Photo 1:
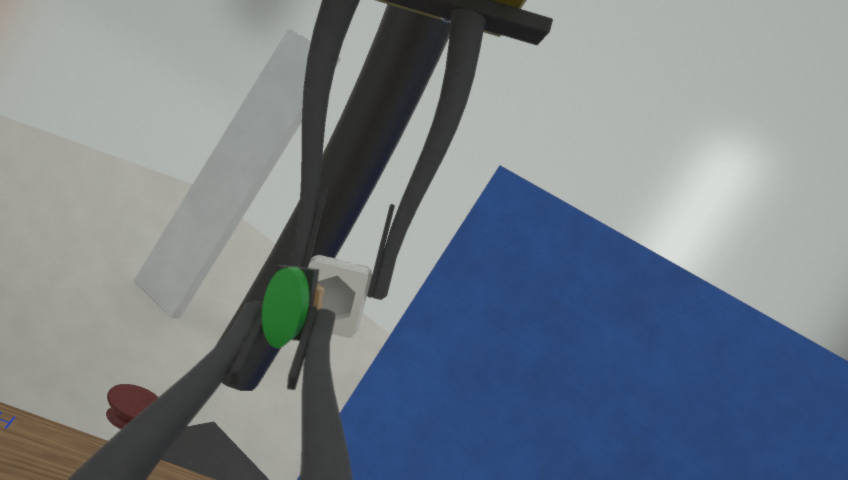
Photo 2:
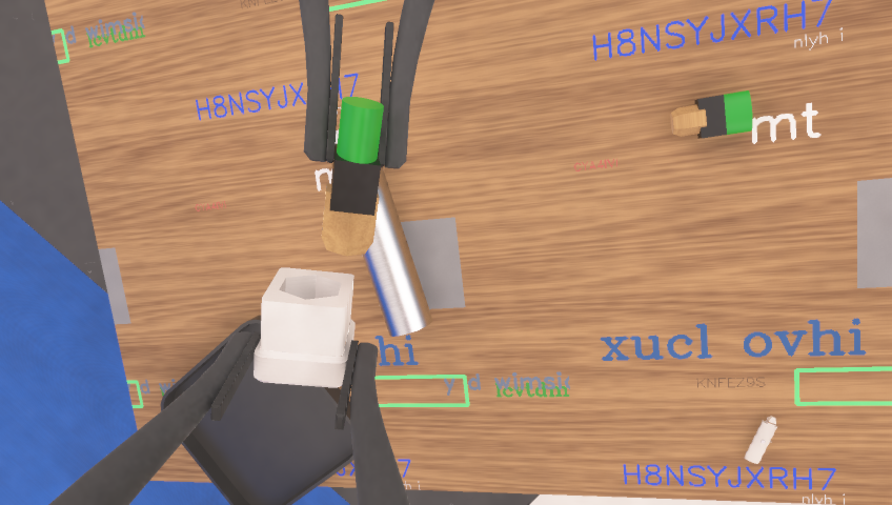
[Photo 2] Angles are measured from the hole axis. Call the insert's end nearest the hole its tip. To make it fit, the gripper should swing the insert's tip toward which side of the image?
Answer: Right

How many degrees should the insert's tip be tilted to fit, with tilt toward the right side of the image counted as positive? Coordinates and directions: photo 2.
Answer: 2°

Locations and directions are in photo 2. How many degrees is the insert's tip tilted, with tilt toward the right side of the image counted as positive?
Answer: -2°

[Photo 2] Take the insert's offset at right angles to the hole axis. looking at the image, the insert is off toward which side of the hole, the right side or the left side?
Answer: the right side

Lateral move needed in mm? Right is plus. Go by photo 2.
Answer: -8.6 mm

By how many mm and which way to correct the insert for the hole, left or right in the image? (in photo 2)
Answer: 8.6 mm left

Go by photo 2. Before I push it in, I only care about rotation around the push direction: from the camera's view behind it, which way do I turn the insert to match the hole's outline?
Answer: Clockwise
